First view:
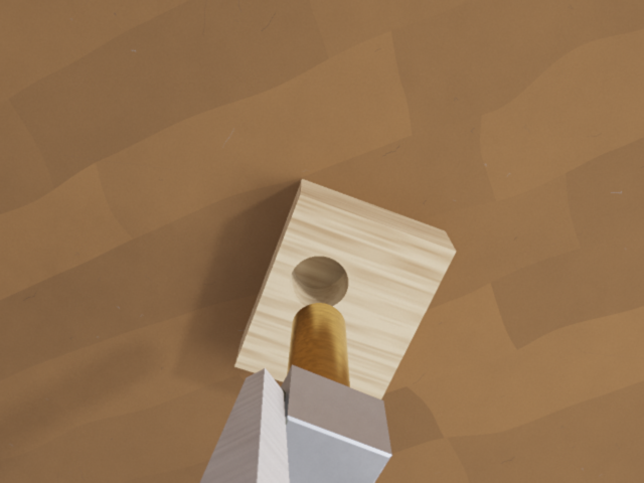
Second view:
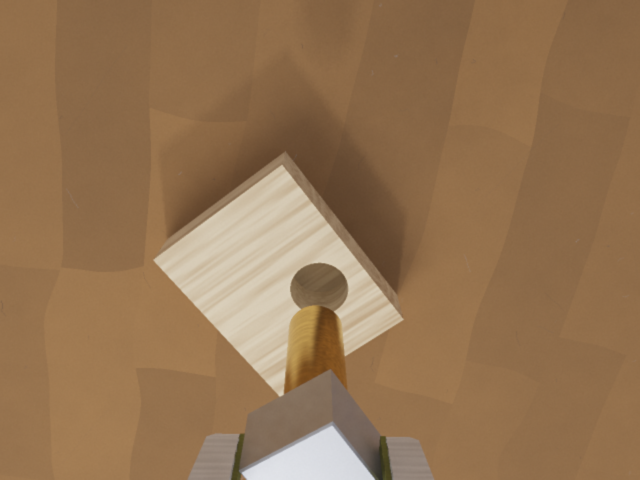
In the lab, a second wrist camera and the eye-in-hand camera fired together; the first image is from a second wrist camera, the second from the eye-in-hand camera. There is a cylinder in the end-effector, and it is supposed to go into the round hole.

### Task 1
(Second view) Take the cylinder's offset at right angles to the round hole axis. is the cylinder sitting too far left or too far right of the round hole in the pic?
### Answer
too far left
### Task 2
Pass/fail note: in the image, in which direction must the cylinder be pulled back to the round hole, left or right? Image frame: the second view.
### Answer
Right
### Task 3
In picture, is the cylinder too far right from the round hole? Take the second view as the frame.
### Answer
No
